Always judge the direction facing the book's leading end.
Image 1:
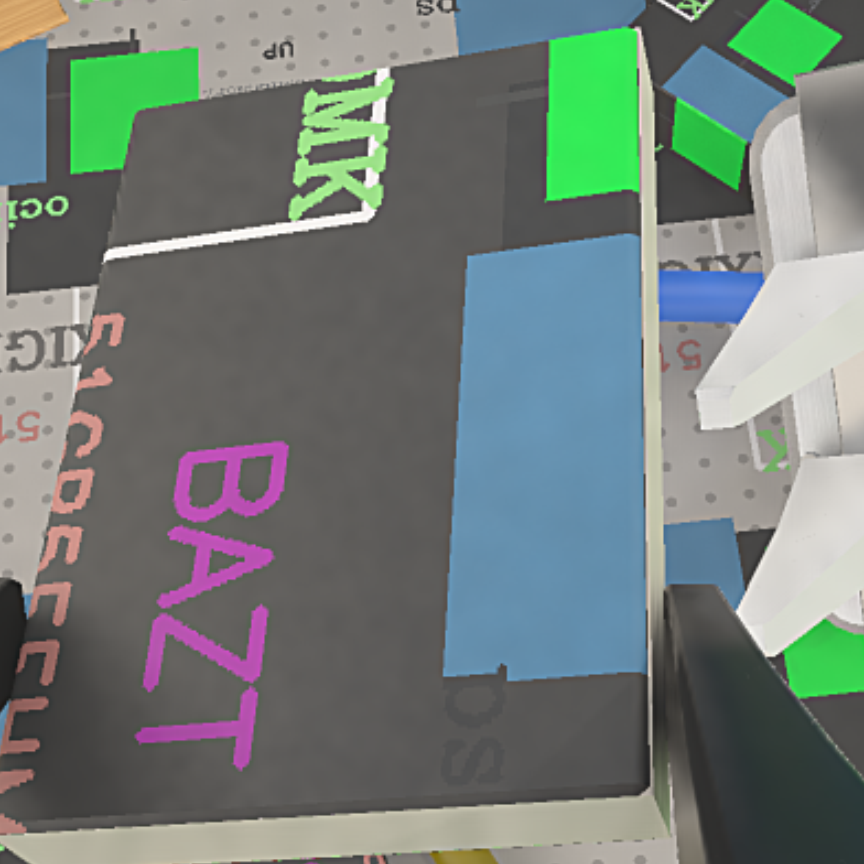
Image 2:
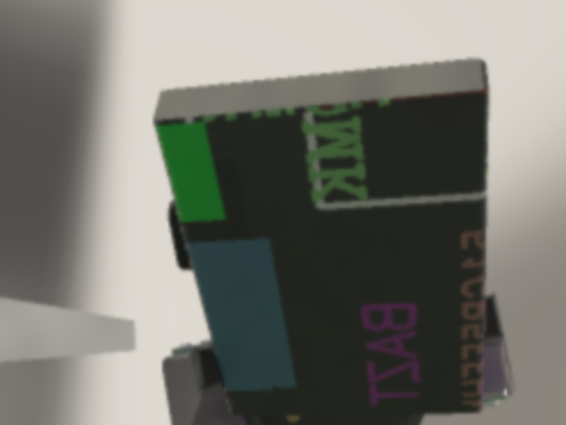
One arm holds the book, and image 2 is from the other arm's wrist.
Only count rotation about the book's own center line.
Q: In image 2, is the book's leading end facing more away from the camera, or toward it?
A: toward

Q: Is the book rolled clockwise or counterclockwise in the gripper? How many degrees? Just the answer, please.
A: clockwise, 11 degrees
